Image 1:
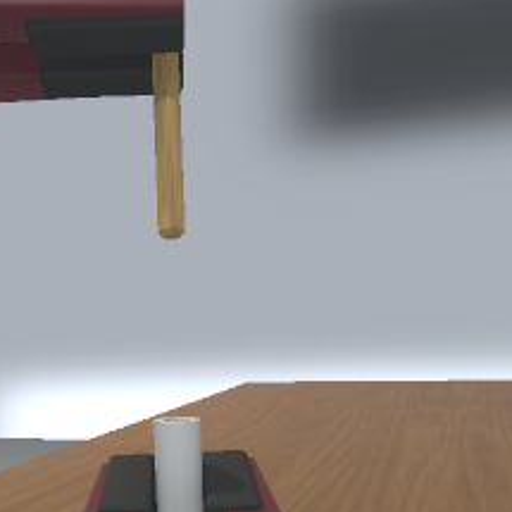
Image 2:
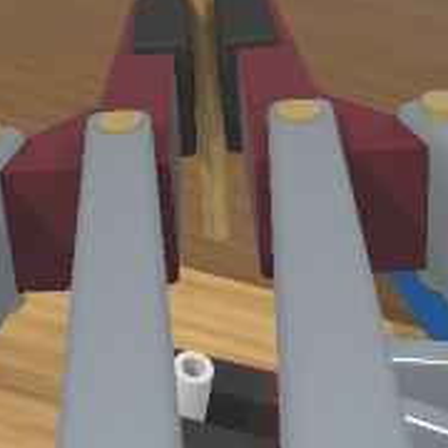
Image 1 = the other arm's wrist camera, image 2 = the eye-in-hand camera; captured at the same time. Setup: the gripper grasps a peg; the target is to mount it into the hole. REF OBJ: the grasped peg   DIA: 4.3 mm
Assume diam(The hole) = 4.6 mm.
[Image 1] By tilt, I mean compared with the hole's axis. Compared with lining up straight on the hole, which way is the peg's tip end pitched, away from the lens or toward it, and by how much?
Toward the lens, 12°

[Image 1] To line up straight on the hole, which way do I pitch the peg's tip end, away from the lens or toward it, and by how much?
Away from the lens, 12°

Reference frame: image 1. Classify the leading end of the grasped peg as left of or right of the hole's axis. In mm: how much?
0 mm

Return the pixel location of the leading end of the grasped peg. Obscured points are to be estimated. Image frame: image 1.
[171, 236]

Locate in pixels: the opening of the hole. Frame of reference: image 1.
[177, 419]

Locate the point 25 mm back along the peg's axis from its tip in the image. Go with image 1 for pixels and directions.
[166, 84]

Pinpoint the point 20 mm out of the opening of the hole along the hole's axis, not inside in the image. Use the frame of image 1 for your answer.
[173, 294]

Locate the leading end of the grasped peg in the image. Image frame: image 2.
[217, 236]

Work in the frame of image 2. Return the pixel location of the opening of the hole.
[193, 367]

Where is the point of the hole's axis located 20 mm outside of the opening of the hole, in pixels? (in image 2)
[209, 278]

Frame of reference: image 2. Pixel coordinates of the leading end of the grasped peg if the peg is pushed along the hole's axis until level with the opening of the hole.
[193, 366]

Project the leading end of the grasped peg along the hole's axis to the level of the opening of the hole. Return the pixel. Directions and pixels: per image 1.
[177, 419]
